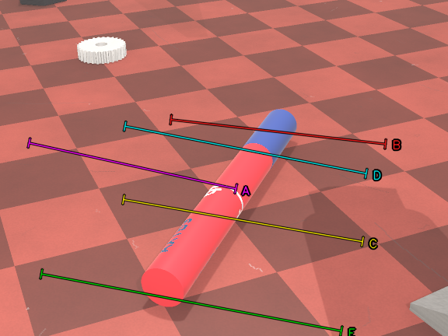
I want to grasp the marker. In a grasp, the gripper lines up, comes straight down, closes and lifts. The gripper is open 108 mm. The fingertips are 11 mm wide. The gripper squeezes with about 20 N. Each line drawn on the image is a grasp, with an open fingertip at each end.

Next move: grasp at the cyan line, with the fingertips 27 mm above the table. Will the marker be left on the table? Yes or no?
Yes
